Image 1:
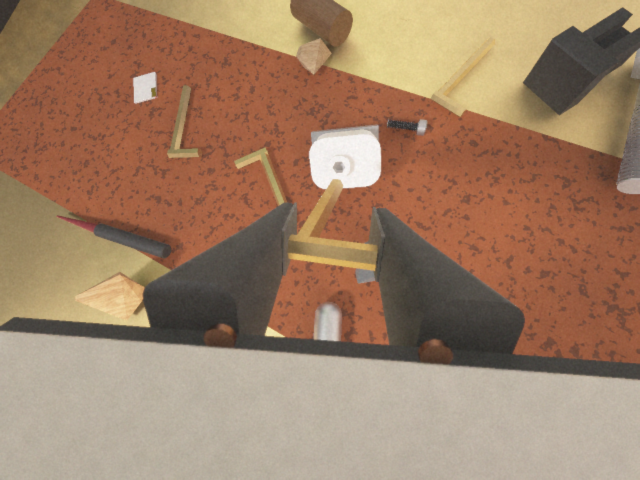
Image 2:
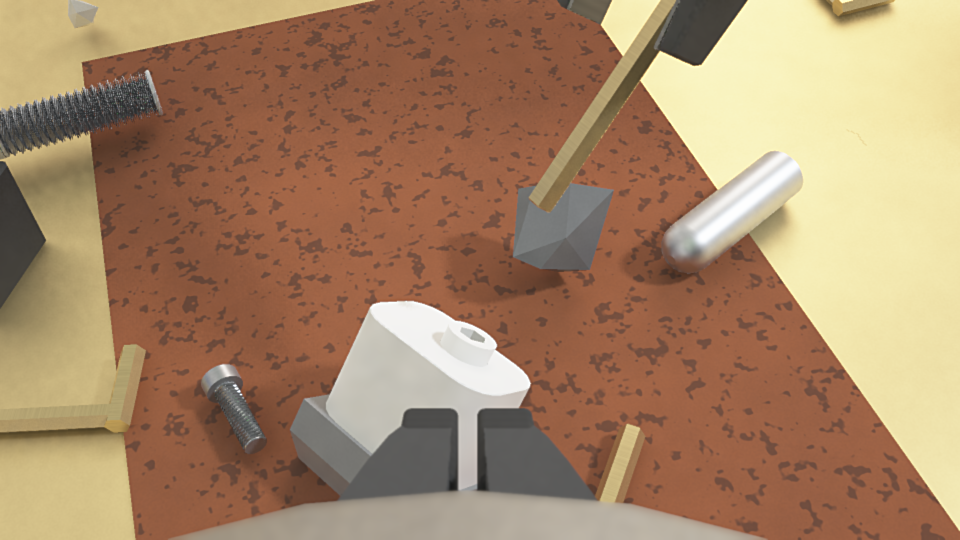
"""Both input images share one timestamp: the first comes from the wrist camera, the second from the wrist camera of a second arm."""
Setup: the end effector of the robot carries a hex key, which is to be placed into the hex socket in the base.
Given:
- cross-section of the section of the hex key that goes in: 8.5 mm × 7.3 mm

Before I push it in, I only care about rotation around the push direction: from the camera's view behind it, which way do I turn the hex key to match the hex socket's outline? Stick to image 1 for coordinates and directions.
Counterclockwise
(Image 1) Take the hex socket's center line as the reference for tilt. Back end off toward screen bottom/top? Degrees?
Toward screen bottom, 2.3°
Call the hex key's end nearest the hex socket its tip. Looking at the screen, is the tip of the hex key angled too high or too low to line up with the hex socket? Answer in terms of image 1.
Too high
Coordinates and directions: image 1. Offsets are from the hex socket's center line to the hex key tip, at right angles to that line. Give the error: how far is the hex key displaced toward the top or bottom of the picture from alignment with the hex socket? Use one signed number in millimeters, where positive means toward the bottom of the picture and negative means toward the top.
+1.0 mm
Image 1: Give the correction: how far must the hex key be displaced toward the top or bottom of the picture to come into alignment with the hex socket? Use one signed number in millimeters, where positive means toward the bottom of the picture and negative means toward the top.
-1.0 mm
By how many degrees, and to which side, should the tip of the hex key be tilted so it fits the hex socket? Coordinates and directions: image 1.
7.1° to the left
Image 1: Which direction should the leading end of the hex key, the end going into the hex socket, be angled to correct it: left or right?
left
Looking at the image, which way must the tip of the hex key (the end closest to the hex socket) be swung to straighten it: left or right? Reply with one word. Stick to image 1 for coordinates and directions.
left
